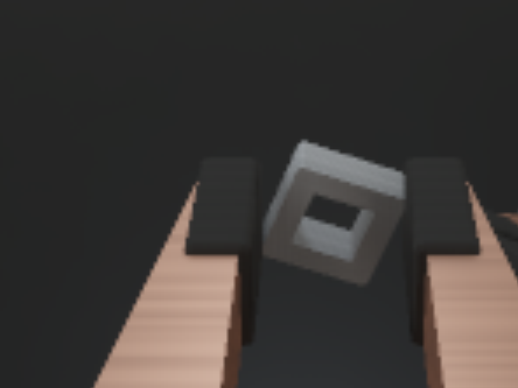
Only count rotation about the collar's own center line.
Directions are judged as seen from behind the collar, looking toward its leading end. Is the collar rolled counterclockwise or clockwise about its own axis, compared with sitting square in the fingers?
clockwise
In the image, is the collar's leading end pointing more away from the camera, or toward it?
away
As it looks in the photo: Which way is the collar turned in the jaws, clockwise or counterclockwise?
clockwise
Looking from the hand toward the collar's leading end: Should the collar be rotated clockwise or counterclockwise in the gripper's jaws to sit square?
counterclockwise
